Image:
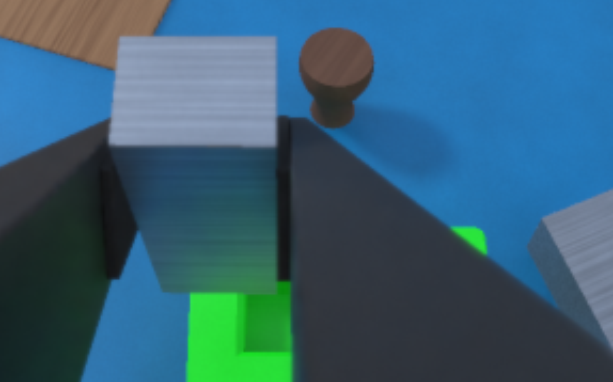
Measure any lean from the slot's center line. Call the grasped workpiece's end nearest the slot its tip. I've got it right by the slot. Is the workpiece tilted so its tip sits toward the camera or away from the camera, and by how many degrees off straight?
Tip away from the camera, 5°

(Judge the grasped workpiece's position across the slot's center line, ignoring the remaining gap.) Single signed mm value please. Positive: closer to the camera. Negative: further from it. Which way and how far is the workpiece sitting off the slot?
-2.4

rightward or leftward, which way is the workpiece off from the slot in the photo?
leftward
